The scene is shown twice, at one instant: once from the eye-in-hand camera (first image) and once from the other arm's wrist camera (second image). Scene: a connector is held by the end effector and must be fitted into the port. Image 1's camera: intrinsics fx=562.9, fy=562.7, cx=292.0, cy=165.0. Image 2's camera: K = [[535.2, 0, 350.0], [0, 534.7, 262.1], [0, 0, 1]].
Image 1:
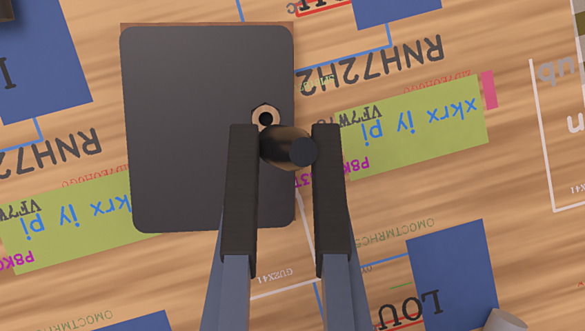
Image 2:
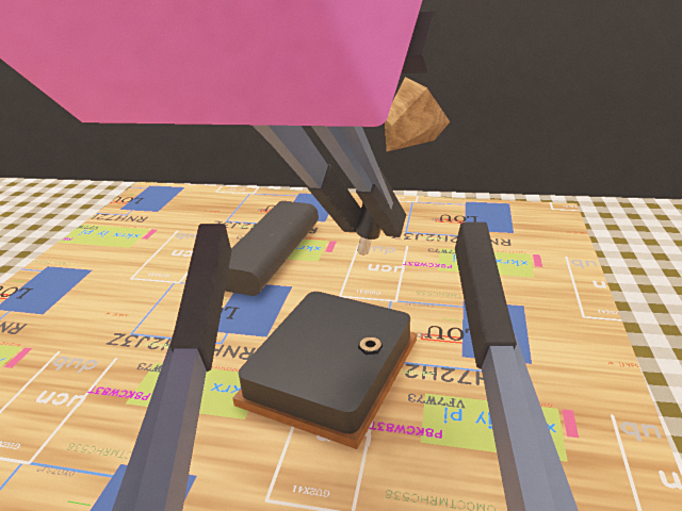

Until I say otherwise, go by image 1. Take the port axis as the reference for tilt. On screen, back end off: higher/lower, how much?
Higher, 4.5°
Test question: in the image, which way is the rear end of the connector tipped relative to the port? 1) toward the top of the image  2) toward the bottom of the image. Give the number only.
1
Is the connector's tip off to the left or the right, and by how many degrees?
The left, 13.3°
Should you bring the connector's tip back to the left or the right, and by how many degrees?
The right, 13.3°
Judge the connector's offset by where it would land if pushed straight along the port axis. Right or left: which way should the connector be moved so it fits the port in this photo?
right
